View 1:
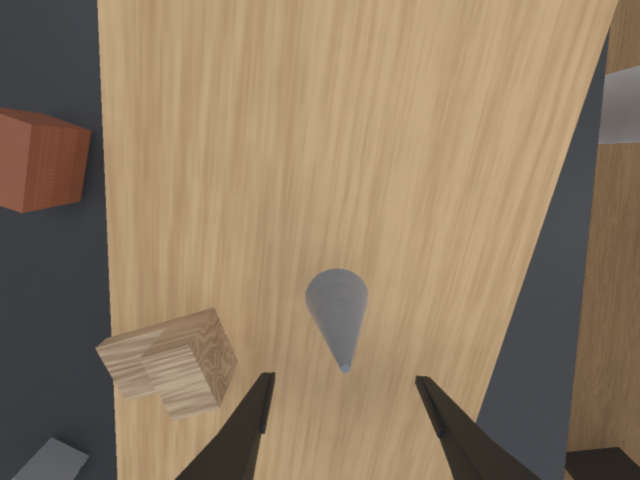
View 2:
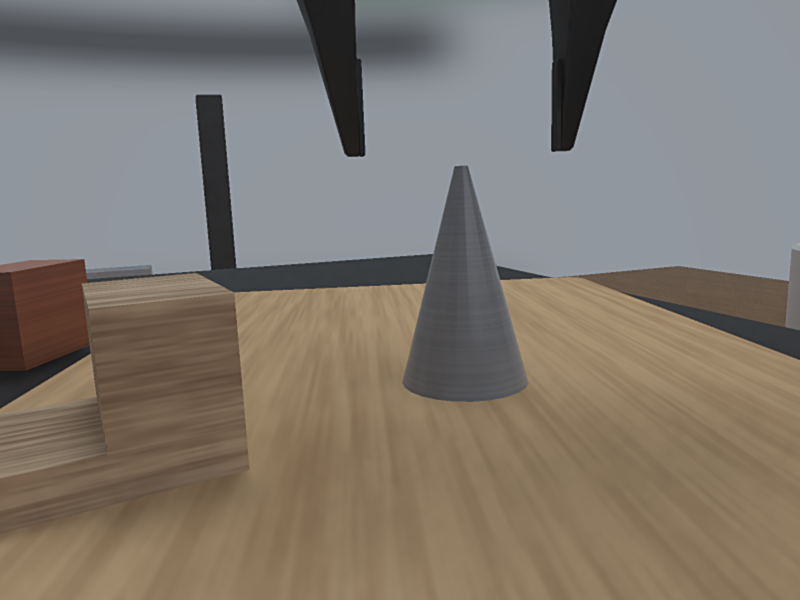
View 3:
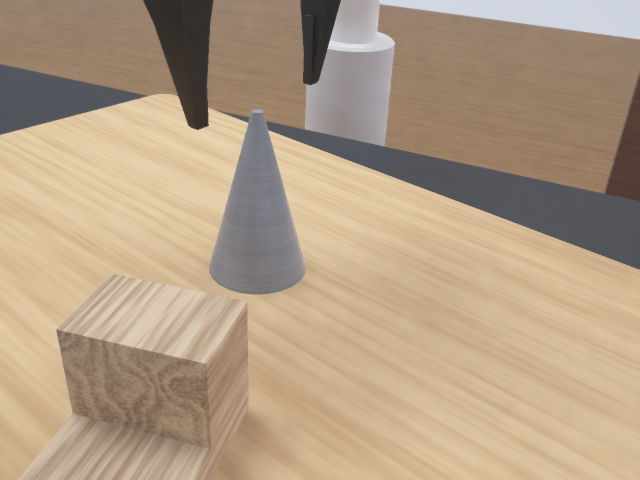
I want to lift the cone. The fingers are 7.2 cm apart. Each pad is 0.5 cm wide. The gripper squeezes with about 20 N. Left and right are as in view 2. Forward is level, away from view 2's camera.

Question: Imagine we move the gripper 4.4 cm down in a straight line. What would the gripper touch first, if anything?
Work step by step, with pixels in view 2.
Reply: Path of the gripper's tip: (461, 153) to (463, 272)
Height above the table: 8.8 cm to 4.4 cm
Nothing is in the way.
Answer: Nothing
